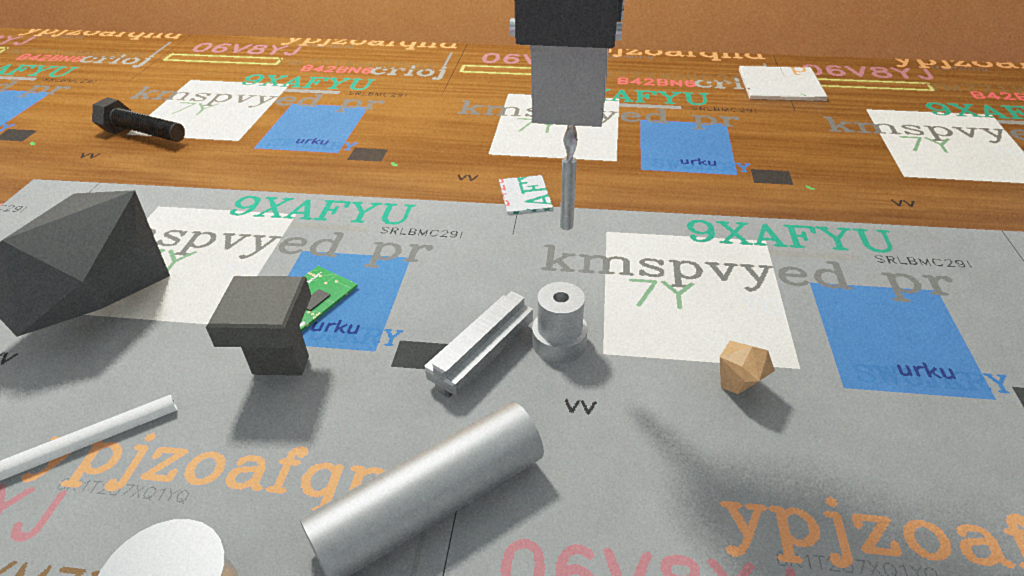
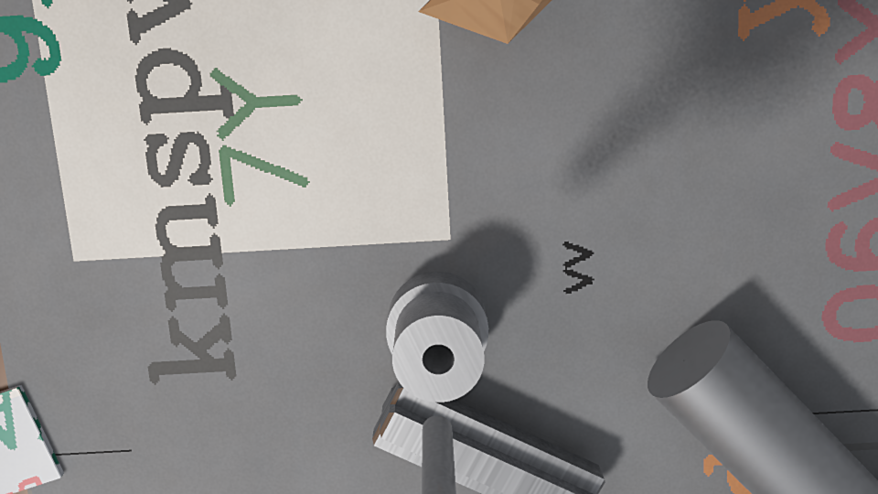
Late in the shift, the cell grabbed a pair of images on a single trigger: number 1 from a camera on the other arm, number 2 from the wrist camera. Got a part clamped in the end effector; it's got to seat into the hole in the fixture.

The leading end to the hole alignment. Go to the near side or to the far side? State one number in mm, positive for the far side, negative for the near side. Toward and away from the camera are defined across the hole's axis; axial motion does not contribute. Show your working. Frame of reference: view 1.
View 1: leading end at (566, 227), hole at (561, 297)
View 2: leading end at (437, 428), hole at (438, 359)
Let g be the gap along the axis, d the offset away from view 1's camera, and s the offset to the right in view 1
s ≈ 1.0 mm
In view 1 it looks 25.2 mm out along the axis: 0.75 g + 0.66 d = 25.2
In view 2 it looks -0.5 mm across the axis (right is positive): -1.0 d - 0.06 s = -0.5
Solving: g = 33.2 mm, d = 0.4 mm
Answer: -0.4

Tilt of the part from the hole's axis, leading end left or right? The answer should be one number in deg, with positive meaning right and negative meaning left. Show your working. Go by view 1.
Leading end at (566, 227)
30 mm back along its center line: (569, 153)
If it were straight, that would be at (569, 153)
The difference has a component of 0.0 px right
At about 3.04 px/mm, that's 0.0 / 3.04 = 0.0 mm
Its rear end leans asin(0.0 / 30) = 0° that way
Answer: 0
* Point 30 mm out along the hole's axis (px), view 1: (563, 235)
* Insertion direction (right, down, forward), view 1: [0.02, 0.76, 0.66]
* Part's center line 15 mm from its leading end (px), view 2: (438, 473)
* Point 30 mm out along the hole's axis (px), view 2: (440, 424)
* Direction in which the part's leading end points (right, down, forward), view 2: [0.00, -0.23, 0.97]
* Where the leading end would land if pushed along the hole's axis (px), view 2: (435, 355)
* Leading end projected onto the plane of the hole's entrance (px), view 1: (563, 296)
